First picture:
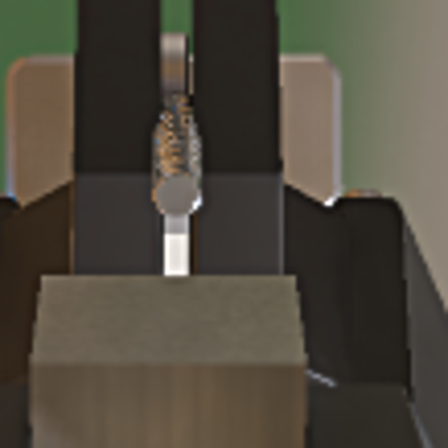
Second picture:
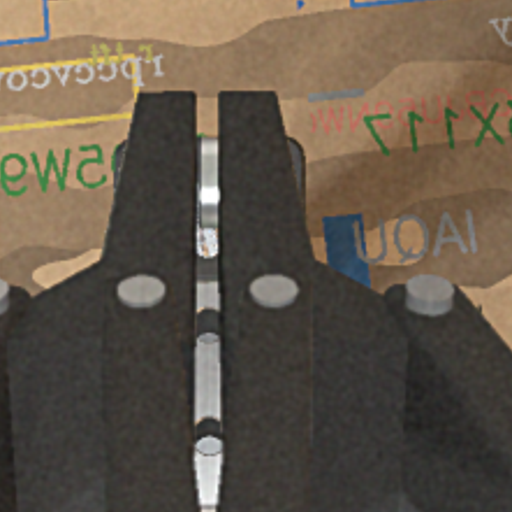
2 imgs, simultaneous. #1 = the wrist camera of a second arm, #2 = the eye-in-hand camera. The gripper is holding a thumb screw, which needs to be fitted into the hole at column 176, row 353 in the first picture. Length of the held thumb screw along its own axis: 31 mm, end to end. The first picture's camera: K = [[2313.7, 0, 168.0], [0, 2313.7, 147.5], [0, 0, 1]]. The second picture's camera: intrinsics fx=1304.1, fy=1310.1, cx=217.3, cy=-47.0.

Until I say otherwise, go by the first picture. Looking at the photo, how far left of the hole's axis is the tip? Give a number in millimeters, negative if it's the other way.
-0.2
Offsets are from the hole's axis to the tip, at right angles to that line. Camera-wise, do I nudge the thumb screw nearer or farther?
farther
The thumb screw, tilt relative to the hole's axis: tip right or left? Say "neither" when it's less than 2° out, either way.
neither
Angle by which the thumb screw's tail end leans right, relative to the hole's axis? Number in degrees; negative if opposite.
0
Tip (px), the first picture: x=176, y=196
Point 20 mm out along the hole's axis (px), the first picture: x=175, y=257
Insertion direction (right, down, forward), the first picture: [0.00, 0.34, -0.94]
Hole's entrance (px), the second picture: x=209, y=324
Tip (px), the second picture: x=208, y=245
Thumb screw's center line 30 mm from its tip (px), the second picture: x=208, y=172
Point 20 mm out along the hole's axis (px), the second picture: x=209, y=287
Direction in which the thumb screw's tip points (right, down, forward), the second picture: [-0.01, 0.50, 0.86]
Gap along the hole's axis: 13.7 mm
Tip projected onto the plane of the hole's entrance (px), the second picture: x=208, y=272
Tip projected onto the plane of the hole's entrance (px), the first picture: x=177, y=258
